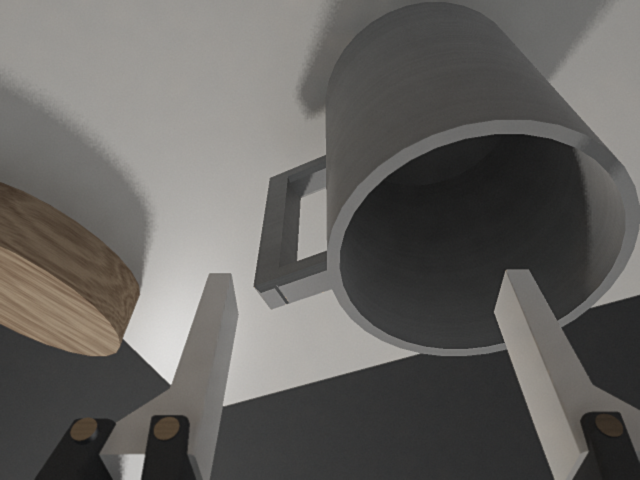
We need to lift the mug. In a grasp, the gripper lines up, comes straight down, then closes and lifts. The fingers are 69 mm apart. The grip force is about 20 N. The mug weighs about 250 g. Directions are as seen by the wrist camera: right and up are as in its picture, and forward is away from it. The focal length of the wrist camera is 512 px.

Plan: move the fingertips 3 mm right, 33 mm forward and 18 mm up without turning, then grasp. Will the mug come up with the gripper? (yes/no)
yes

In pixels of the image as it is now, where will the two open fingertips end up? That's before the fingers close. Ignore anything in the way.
(262, 227) and (474, 224)
